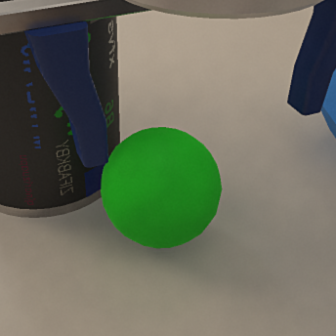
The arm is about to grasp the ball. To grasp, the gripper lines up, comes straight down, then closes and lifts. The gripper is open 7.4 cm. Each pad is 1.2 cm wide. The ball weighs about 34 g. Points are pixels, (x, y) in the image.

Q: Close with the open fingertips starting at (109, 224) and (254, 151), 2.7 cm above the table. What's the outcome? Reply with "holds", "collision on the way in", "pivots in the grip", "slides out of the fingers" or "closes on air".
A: holds
